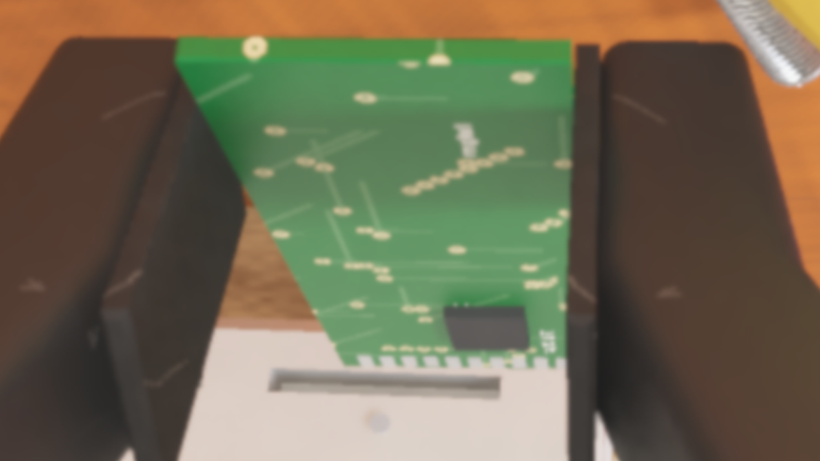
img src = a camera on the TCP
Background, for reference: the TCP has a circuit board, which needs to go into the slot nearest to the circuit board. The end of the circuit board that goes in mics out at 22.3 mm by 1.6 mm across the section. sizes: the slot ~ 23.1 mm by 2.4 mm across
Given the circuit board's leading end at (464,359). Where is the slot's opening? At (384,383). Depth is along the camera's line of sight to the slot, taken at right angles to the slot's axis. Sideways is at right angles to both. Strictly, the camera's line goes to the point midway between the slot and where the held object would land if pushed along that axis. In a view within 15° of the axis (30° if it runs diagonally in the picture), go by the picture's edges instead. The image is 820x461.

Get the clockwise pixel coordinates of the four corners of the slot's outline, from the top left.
(270,367), (501,375), (500,400), (267,391)
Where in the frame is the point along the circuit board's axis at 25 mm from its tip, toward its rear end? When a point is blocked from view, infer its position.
(440,278)
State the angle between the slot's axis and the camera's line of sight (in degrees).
16.4
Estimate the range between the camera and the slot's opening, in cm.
17.2 cm
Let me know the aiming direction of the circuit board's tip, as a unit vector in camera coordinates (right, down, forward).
[0.02, 0.42, 0.91]
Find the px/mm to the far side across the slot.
9.8
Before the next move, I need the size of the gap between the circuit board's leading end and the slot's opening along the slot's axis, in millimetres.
11.2
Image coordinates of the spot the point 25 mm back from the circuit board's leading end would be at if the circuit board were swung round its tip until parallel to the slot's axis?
(435,277)
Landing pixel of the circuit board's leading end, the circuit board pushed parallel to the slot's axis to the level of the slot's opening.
(475,389)
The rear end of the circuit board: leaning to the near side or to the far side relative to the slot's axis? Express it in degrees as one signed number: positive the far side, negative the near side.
-0.7
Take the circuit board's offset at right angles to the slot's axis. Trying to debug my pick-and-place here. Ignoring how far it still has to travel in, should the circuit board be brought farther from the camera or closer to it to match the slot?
Farther
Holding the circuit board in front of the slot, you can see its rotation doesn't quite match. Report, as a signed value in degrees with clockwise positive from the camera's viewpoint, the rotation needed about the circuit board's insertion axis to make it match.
+1.6 degrees
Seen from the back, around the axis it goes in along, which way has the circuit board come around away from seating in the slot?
Counterclockwise
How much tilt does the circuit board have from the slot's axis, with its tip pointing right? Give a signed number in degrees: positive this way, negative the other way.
-0.8
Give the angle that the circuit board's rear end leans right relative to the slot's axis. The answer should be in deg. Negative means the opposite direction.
0.8
